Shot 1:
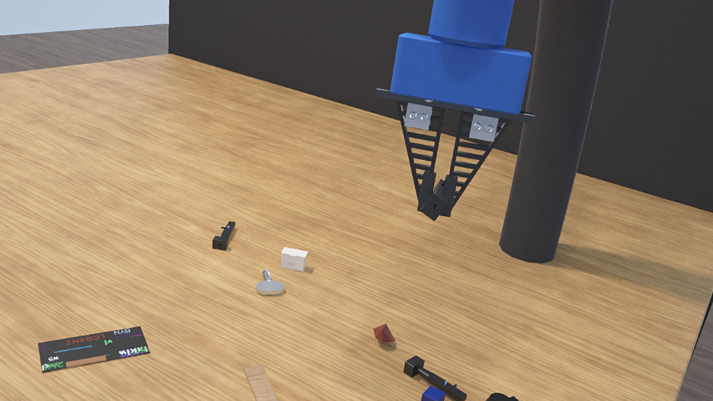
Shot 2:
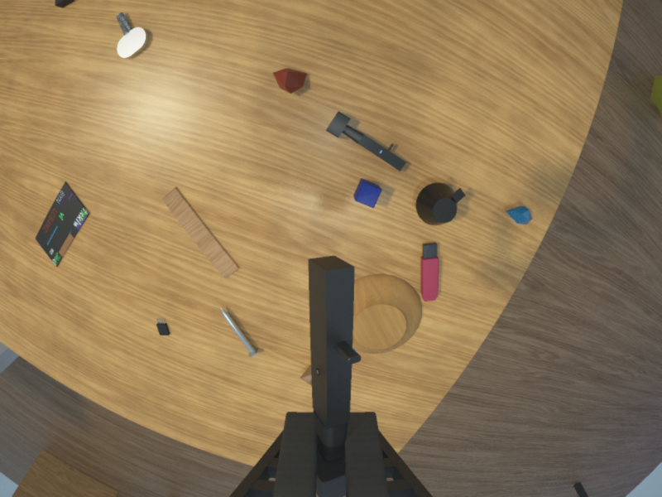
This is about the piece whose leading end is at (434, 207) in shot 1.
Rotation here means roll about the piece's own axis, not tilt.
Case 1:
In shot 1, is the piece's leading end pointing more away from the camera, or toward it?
Toward
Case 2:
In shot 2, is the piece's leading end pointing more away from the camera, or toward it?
Away
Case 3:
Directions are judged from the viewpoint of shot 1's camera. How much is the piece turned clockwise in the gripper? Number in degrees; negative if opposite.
+26
